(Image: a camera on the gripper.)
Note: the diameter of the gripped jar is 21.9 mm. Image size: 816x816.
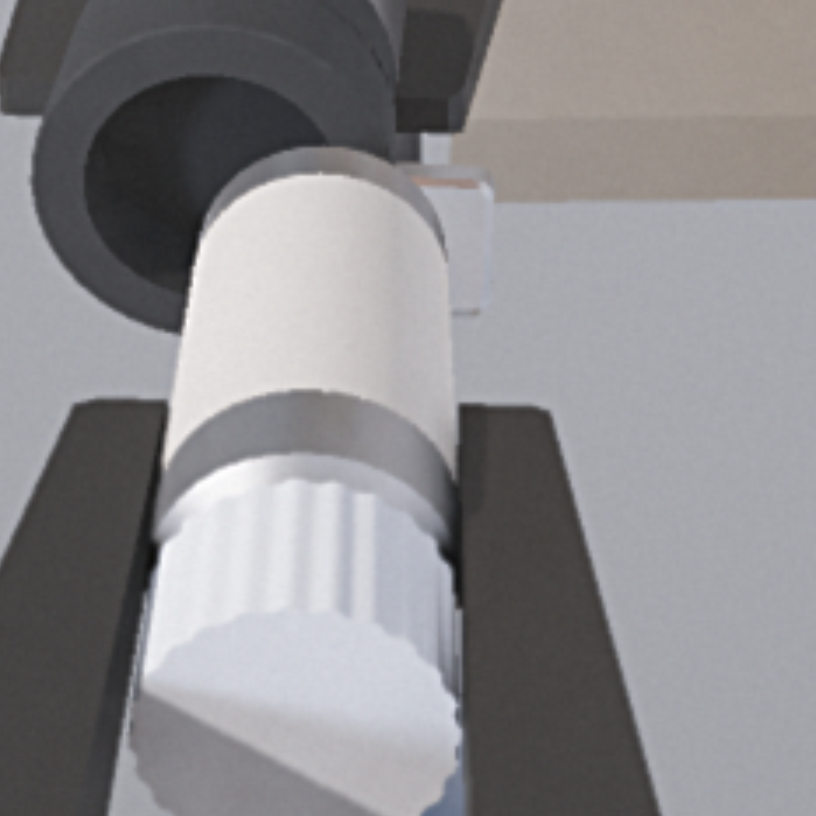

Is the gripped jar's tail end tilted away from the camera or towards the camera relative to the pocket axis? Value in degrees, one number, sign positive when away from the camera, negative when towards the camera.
-1
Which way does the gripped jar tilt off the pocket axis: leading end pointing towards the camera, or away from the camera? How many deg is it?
away, 1 degree
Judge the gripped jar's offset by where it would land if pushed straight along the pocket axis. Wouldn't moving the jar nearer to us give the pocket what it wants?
No
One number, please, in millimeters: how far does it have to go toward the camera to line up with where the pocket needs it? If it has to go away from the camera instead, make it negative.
-1.8 mm
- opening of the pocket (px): x=212, y=189
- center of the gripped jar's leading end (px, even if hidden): x=323, y=242
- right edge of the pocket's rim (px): x=339, y=205
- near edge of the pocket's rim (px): x=225, y=76
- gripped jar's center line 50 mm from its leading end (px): x=300, y=642
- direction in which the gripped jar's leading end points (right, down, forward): [-0.01, -0.39, 0.92]
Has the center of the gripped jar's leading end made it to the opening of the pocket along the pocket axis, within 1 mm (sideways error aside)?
no
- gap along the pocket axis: 9.7 mm
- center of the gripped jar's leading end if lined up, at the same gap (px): x=201, y=244
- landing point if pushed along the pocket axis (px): x=328, y=187
